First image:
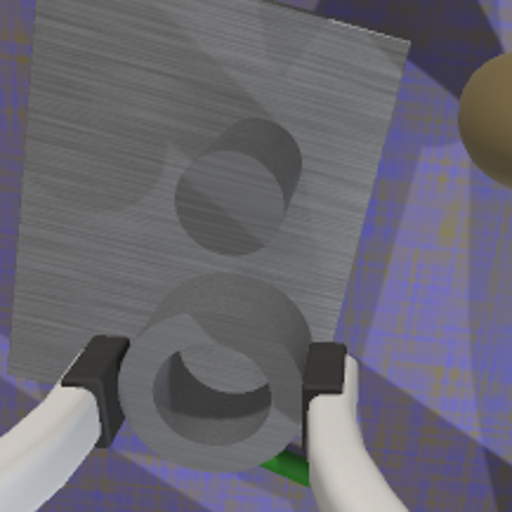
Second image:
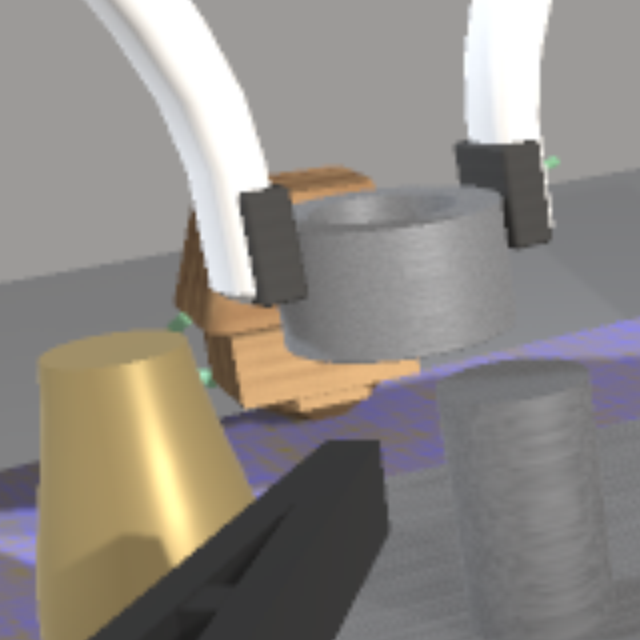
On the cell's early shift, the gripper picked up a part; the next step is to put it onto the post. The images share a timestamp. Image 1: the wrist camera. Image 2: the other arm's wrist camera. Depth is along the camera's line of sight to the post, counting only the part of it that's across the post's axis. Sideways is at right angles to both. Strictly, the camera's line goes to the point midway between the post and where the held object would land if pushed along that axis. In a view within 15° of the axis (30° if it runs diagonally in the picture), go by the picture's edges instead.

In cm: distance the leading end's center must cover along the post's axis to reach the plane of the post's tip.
0.19 cm
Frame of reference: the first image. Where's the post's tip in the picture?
(229,205)
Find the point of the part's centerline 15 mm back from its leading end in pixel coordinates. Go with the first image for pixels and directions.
(216,387)
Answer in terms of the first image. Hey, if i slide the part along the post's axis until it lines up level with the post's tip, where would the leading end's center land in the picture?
(233,343)
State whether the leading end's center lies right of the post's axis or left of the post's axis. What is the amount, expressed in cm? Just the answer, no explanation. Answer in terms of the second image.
left, 1.40 cm
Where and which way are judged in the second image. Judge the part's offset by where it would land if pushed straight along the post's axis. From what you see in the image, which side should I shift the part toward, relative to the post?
The right
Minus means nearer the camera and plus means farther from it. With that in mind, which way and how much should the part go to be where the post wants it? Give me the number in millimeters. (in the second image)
-25.5 mm
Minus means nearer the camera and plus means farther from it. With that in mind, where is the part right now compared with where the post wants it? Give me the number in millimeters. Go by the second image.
+25.5 mm
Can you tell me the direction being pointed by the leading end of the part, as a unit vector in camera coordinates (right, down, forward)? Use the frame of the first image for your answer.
[-0.01, -0.38, 0.92]
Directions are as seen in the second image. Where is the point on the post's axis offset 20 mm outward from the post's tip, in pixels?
(494,233)
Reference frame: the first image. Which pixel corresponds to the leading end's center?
(231,348)
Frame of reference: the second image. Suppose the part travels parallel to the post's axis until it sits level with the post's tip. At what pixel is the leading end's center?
(404,343)
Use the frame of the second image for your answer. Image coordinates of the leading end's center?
(402,331)
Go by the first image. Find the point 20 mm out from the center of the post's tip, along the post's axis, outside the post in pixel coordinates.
(206,240)
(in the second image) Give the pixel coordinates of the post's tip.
(513,379)
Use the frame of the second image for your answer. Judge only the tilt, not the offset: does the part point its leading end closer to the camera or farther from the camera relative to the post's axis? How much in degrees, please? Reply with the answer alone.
0 deg
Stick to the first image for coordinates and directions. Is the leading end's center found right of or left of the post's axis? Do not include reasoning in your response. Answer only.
right
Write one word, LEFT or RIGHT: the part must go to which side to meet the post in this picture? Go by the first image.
LEFT
